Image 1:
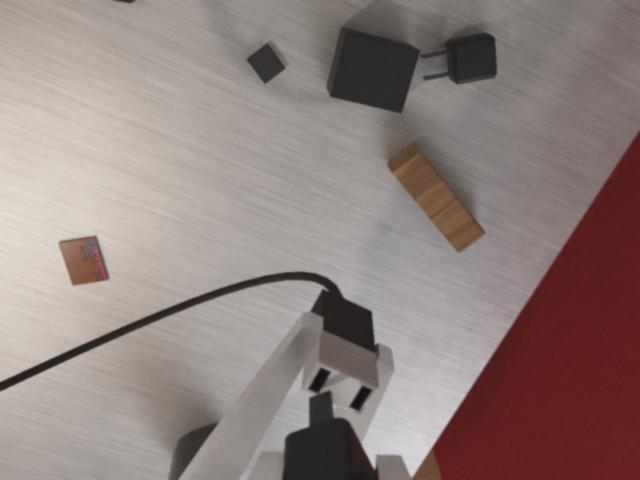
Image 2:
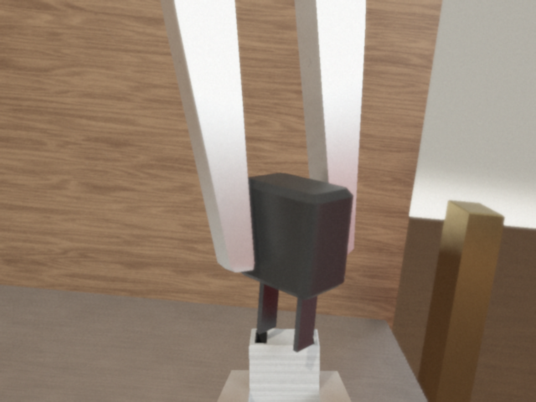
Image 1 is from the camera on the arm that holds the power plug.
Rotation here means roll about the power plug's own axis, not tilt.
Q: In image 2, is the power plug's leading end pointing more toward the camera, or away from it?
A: away
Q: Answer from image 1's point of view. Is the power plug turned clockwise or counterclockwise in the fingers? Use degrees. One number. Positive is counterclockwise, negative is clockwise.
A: +23
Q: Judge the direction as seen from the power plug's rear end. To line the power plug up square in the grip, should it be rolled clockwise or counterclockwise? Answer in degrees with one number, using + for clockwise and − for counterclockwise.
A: +23
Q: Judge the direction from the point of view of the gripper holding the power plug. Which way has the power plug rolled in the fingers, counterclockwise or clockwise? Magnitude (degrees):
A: 23 degrees counterclockwise
